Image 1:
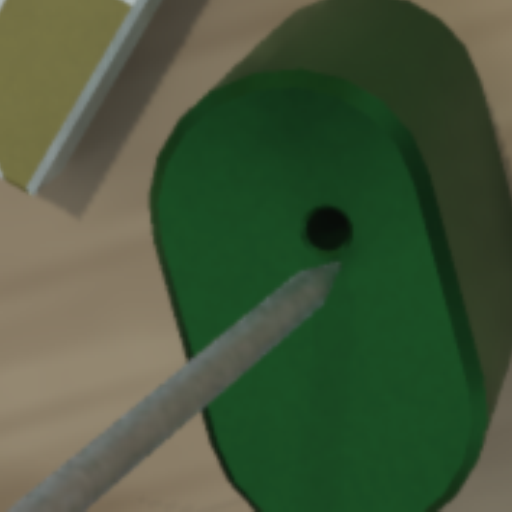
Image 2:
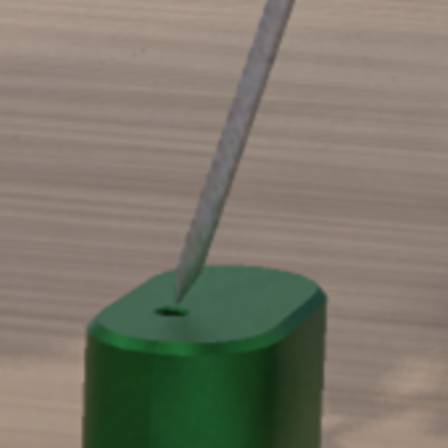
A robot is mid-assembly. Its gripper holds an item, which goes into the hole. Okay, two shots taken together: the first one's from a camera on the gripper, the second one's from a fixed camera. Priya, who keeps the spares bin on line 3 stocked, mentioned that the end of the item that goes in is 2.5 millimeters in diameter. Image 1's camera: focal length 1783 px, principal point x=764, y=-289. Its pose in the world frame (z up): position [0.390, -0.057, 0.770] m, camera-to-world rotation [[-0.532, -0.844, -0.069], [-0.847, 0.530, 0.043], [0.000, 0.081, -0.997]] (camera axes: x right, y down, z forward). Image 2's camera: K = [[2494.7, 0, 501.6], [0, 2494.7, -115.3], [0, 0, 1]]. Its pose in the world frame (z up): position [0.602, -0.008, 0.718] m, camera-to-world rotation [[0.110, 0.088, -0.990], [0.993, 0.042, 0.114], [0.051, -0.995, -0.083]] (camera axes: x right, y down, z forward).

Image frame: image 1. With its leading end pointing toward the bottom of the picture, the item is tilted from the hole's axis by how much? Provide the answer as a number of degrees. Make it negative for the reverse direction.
-3

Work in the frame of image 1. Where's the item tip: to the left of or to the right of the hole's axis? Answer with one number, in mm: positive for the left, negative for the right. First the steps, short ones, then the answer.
Leading end at x=339, y=264, hole at x=326, y=231
Gap along the axis ≈ 0.2 mm
Pushed straight in, it lands at x=339, y=263
Its miss has a component of 12.6 px to the right
Scale that way ≈ 15.39 px/mm
Offset = 12.6 / 15.39 = 0.8 mm
Answer: -0.8
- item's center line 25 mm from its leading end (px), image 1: x=91, y=473
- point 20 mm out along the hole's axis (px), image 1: x=235, y=369
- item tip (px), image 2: x=177, y=303
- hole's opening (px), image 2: x=171, y=311
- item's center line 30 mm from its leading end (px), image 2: x=276, y=13
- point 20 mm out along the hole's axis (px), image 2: x=180, y=102
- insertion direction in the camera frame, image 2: [-0.05, 1.00, 0.08]
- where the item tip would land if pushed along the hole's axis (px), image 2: x=176, y=305

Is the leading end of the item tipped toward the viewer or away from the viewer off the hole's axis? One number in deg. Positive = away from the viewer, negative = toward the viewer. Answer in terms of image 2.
6
